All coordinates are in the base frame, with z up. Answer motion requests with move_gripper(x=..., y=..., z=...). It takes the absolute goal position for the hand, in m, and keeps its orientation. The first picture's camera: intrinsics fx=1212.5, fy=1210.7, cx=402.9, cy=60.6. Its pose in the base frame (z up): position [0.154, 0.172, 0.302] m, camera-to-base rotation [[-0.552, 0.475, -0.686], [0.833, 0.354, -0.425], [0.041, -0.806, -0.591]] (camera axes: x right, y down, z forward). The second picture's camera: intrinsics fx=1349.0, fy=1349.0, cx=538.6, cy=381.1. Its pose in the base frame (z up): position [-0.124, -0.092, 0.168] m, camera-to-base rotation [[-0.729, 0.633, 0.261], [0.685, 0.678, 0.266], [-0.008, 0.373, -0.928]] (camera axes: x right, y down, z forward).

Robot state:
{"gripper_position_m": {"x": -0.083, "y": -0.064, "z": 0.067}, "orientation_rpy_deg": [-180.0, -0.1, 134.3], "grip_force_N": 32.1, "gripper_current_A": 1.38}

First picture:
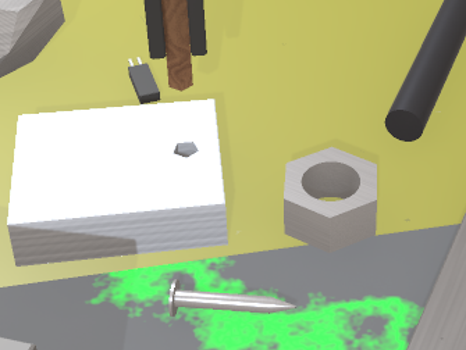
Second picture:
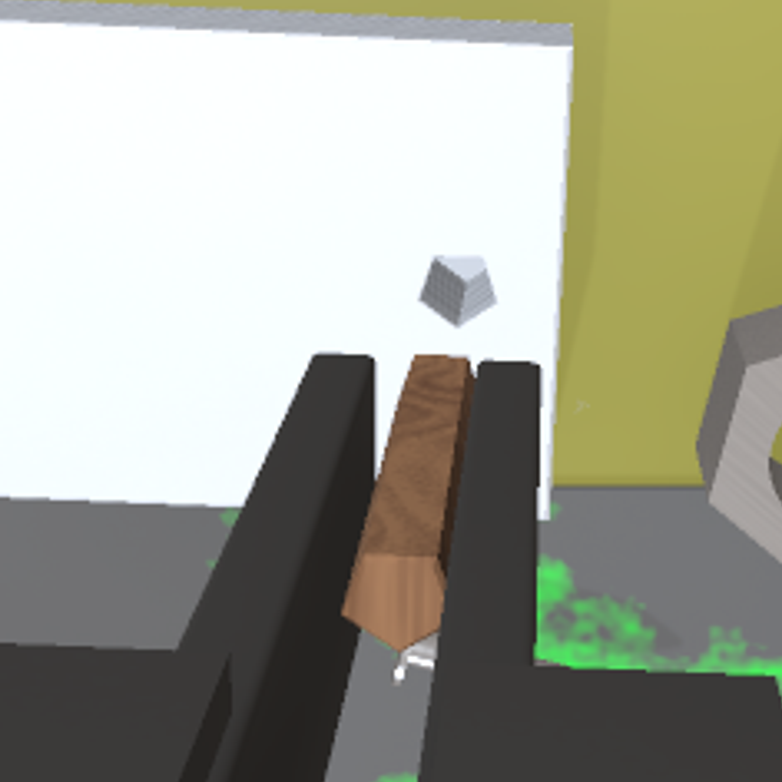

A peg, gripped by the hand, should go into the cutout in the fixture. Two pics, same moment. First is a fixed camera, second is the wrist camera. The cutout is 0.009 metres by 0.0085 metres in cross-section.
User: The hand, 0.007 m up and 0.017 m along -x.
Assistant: move_gripper(x=-0.100, y=-0.064, z=0.074)
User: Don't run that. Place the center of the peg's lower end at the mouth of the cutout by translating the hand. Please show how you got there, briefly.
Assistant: Now at {"x": -0.083, "y": -0.064, "z": 0.067}
Move by {"x": 0.000, "y": 0.000, "z": -0.029}
x: -0.083 + 0.000 = -0.083
y: -0.064 + 0.000 = -0.064
z: 0.067 - 0.029 = 0.038
Answer: move_gripper(x=-0.083, y=-0.064, z=0.038)
